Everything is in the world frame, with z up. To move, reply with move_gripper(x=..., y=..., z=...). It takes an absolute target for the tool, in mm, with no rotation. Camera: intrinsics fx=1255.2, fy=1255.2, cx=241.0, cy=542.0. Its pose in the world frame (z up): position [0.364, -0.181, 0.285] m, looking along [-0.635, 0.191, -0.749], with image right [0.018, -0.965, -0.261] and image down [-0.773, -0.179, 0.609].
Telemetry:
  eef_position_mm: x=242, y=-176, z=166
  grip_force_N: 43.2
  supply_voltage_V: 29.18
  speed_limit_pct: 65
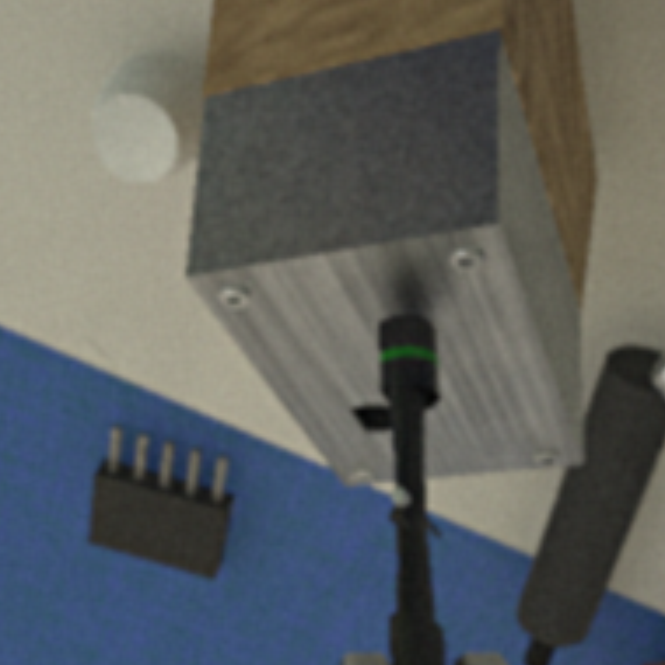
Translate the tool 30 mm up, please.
move_gripper(x=242, y=-176, z=196)
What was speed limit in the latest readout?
65%
